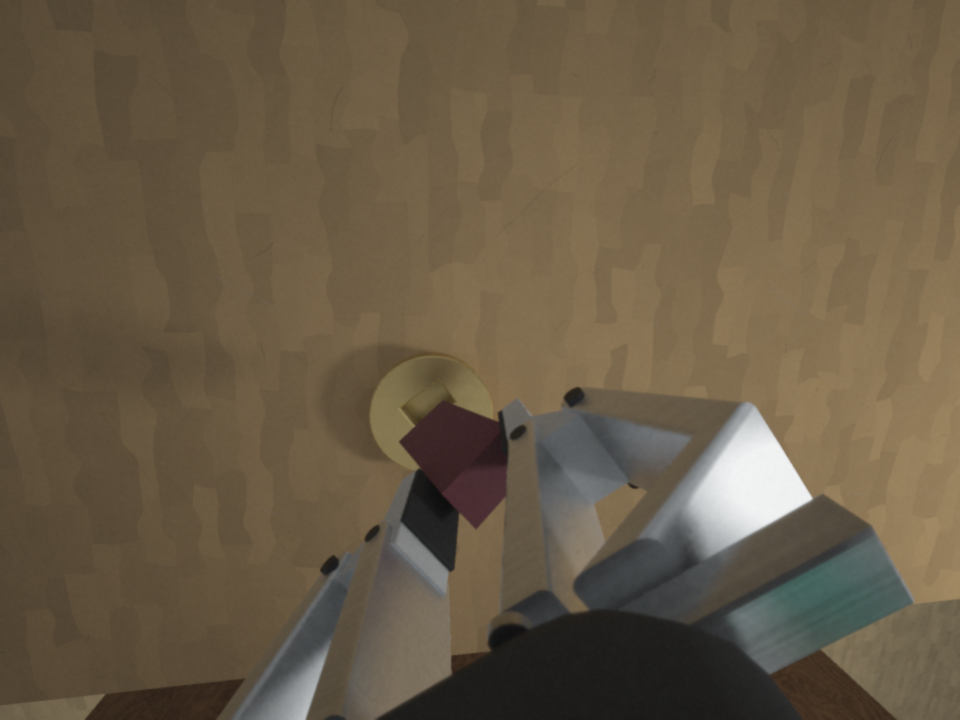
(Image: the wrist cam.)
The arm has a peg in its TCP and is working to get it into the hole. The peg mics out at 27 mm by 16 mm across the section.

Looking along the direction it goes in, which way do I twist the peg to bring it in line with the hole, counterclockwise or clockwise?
Twist it 3° clockwise.
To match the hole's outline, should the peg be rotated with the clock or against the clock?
with
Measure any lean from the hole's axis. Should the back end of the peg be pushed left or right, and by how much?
Left, 16°
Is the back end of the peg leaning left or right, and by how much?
Right, 16°
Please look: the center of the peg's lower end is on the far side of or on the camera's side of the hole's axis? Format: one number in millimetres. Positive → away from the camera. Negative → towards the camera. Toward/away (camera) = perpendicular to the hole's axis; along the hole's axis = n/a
-0.5
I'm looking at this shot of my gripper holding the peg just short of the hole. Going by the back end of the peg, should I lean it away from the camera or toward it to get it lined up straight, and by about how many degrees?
Away from the camera, 10°
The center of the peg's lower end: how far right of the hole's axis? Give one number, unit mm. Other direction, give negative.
+2.7
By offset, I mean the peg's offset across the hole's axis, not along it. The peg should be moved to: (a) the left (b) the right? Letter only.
a
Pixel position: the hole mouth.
(427, 405)
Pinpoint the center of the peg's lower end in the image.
(432, 432)
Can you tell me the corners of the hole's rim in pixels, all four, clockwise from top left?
(399, 408), (438, 380), (455, 402), (417, 429)
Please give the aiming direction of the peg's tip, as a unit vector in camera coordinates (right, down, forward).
[-0.40, -0.01, 0.92]
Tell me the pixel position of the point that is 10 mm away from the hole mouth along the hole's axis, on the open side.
(427, 410)
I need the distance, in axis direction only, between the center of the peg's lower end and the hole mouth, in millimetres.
42.8 mm
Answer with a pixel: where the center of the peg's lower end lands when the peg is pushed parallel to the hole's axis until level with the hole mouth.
(432, 404)
